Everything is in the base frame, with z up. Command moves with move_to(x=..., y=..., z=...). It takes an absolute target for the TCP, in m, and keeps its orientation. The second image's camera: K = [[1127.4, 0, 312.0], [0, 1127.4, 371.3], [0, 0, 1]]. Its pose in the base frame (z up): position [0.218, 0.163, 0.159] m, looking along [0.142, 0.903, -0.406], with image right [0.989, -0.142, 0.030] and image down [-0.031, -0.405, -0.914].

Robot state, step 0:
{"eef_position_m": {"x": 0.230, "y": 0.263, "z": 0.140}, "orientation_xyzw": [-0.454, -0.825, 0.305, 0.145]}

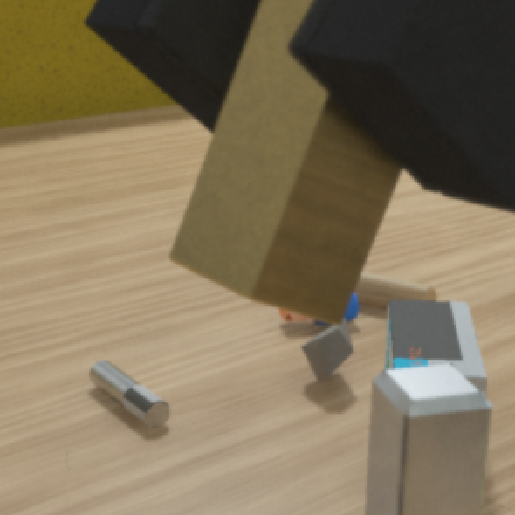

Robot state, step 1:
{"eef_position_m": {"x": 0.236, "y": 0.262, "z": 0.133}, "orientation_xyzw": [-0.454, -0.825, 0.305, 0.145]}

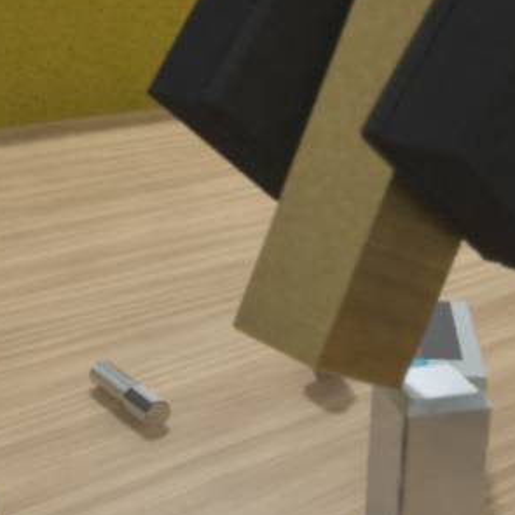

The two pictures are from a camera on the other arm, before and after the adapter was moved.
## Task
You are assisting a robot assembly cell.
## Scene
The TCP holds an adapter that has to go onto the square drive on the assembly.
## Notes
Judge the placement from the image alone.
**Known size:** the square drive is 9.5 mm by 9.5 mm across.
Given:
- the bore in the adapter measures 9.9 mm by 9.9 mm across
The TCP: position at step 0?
{"x": 0.230, "y": 0.263, "z": 0.140}
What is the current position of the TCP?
{"x": 0.236, "y": 0.262, "z": 0.133}
